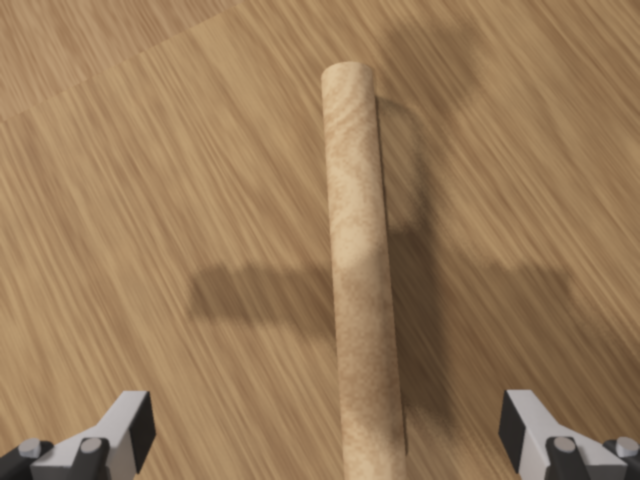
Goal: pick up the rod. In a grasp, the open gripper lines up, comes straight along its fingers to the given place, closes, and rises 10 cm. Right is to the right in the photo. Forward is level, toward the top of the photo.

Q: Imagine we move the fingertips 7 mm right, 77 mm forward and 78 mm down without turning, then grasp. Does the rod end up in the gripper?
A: Yes
